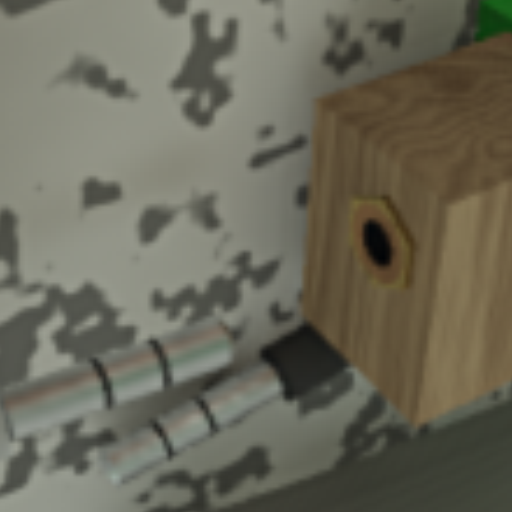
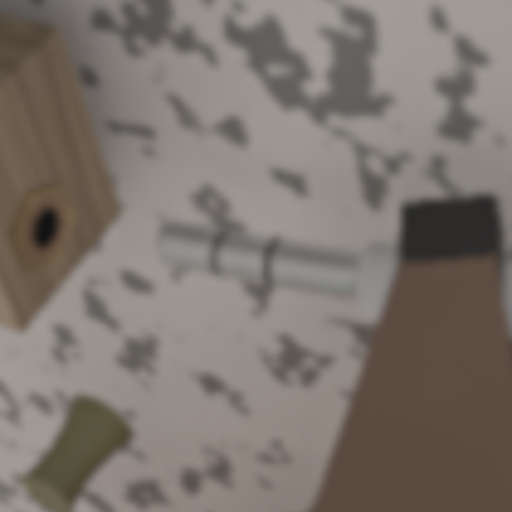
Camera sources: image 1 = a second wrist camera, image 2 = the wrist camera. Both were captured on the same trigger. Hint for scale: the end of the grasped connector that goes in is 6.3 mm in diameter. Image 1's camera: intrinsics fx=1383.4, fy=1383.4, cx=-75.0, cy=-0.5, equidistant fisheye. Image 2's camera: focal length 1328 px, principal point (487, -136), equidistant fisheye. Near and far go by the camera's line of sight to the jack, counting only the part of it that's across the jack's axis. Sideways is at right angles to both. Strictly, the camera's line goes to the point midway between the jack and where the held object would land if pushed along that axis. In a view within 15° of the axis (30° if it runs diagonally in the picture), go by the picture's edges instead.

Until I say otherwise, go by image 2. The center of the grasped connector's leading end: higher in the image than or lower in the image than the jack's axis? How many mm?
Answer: 2.9 mm higher
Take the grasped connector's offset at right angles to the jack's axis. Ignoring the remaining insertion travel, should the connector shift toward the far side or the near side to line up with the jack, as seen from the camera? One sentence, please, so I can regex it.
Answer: It should shift toward the far side.
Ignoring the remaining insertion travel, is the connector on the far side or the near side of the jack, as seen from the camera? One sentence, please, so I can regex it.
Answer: It is on the near side.
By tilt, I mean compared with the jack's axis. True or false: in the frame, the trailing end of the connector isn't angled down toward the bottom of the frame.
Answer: True
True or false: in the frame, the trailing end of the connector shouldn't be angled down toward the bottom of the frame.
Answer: False
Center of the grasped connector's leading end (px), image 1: (226, 338)
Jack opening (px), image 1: (377, 243)
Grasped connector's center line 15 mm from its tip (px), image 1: (114, 378)
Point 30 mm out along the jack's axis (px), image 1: (173, 322)
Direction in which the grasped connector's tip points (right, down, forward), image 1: [0.94, -0.25, 0.22]
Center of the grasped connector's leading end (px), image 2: (164, 241)
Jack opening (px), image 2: (45, 228)
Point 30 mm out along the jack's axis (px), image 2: (220, 279)
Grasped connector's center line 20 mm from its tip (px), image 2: (298, 266)
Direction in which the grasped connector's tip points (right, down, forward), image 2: [-0.94, -0.03, 0.33]
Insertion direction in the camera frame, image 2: [-0.93, -0.09, 0.36]
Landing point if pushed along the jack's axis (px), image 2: (33, 203)
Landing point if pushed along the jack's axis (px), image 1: (375, 277)
